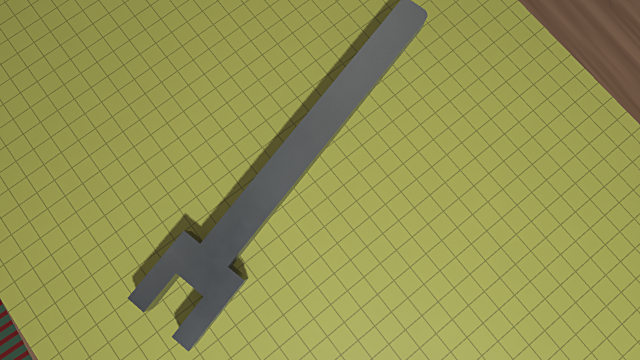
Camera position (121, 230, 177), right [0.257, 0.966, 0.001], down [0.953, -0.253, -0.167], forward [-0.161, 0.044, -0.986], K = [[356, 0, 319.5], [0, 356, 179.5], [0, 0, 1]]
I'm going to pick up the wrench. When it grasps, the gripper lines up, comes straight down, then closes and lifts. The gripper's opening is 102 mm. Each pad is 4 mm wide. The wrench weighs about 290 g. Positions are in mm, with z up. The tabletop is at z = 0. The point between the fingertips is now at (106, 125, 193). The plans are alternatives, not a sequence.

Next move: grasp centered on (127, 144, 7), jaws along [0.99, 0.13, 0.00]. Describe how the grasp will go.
It slips out of the fingers as they lift.

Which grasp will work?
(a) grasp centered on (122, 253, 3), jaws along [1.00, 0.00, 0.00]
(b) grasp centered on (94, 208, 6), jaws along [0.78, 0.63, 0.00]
(b)

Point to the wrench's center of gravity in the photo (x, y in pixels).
(286, 169)

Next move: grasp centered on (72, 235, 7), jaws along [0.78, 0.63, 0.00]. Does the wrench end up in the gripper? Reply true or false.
true

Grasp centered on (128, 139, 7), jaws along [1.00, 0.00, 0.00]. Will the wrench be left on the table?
Yes.

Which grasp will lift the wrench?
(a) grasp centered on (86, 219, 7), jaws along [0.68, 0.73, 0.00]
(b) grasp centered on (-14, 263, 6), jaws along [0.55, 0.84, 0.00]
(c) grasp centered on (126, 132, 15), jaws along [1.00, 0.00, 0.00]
(a)

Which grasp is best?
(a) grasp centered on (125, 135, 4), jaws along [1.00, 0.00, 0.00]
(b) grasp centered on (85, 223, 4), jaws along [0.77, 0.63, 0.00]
(b)

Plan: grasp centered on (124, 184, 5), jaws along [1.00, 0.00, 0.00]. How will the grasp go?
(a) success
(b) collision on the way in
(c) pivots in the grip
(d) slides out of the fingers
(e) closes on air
c
